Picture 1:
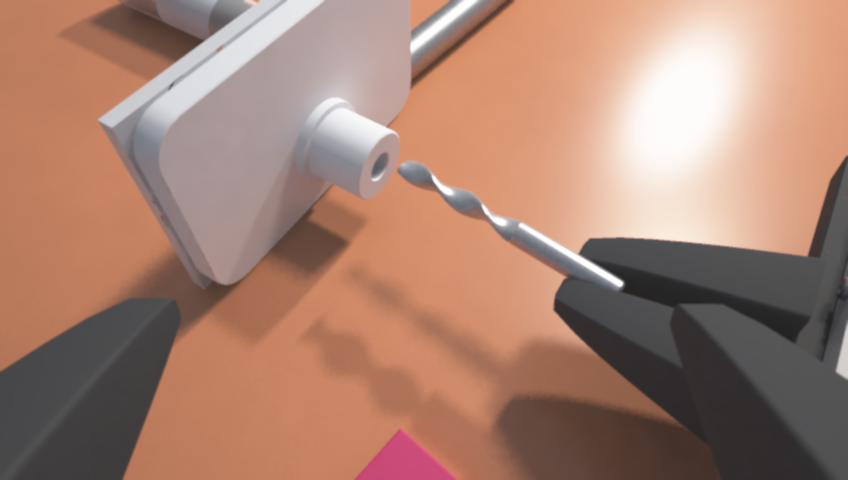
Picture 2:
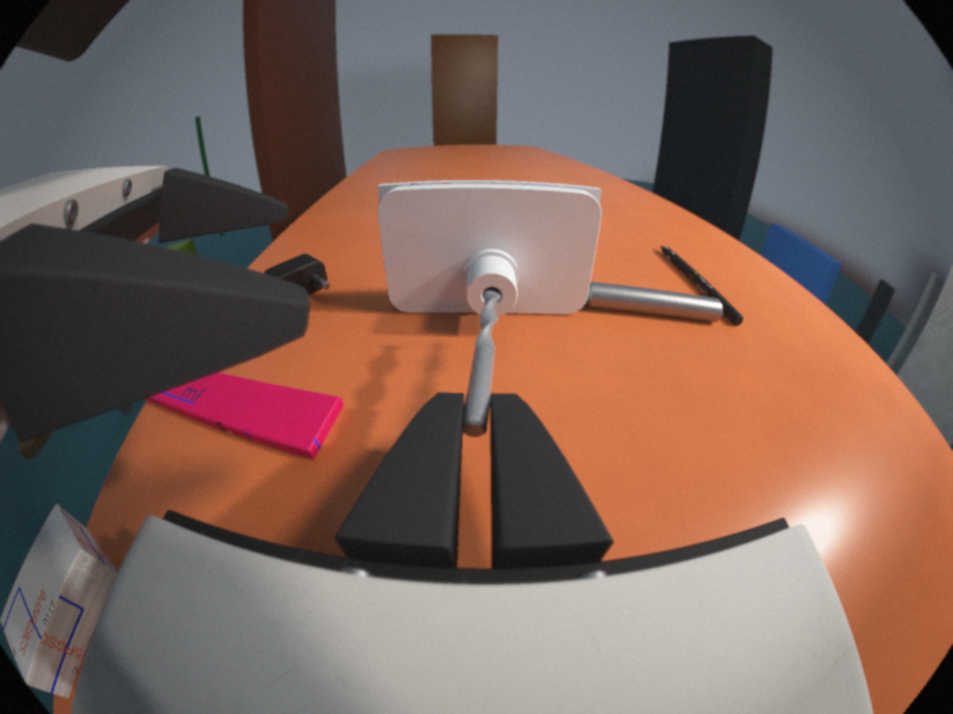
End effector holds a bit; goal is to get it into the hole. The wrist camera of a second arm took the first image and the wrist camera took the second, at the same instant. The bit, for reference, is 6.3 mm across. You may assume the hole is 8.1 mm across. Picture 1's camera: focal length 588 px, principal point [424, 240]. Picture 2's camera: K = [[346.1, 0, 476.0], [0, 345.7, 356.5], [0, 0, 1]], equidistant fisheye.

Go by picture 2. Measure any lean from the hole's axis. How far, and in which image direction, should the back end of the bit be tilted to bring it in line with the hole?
5.3° to the right
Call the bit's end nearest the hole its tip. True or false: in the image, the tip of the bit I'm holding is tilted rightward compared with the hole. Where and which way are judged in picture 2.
True
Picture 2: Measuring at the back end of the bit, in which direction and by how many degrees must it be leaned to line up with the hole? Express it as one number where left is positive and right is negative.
-5.3°
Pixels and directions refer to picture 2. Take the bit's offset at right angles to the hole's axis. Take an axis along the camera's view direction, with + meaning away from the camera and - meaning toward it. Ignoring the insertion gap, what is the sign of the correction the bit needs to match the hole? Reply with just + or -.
+
